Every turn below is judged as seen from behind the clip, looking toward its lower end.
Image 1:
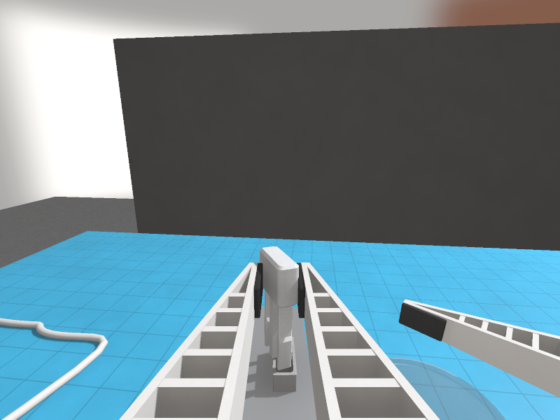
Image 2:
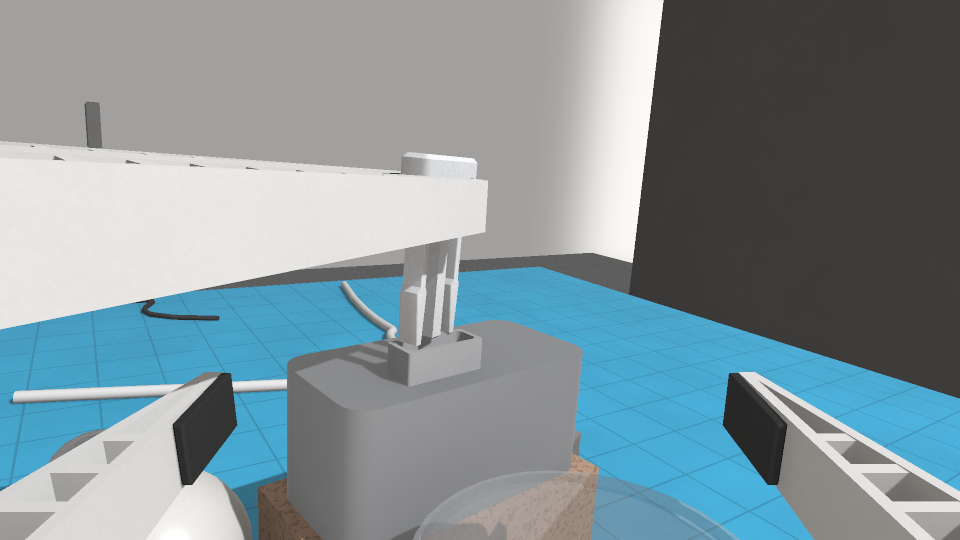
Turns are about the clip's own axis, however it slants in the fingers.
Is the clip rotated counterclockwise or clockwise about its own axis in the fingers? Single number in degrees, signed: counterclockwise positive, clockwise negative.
+22
